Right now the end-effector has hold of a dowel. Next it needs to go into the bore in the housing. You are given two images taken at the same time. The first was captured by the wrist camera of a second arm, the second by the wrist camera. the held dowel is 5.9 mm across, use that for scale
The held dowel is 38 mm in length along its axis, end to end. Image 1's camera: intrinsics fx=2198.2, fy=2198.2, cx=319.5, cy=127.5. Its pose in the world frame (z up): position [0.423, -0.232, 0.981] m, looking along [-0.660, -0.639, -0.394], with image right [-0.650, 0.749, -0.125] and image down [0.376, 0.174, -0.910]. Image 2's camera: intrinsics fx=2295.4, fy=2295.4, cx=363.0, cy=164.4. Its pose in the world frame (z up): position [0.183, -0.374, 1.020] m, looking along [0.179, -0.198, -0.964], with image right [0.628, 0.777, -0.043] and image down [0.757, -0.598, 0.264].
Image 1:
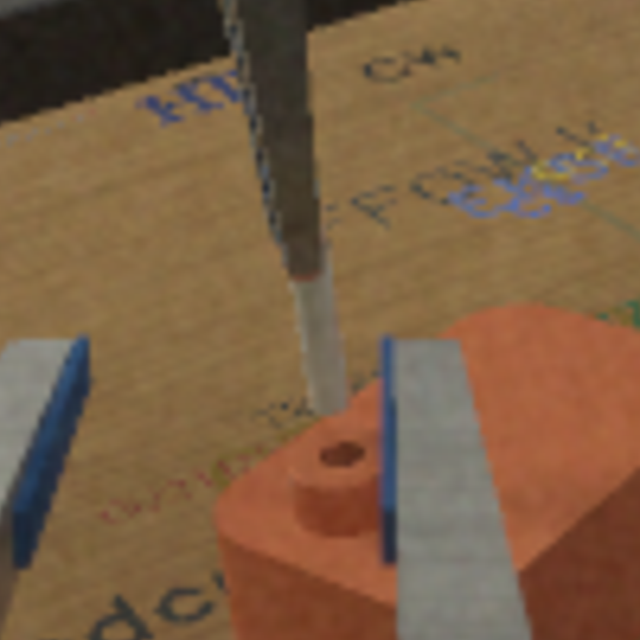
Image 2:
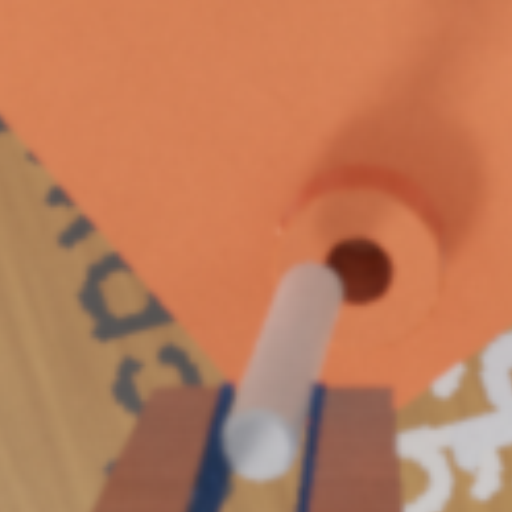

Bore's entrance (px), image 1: (342, 455)
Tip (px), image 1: (331, 408)
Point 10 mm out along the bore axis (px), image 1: (333, 395)
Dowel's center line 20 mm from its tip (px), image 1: (312, 284)
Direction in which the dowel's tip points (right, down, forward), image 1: [0.13, 0.93, 0.35]
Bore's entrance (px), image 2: (358, 271)
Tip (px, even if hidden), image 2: (311, 291)
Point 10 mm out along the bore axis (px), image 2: (353, 305)
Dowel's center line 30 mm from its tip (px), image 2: (270, 409)
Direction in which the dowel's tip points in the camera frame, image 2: [0.09, -0.26, 0.96]
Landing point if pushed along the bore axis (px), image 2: (315, 272)
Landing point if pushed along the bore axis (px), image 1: (336, 441)

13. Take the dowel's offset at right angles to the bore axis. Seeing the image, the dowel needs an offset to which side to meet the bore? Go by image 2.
The right

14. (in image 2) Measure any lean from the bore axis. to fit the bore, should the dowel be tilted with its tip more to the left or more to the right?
left

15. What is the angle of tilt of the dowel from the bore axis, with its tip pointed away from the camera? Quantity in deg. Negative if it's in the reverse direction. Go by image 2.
0
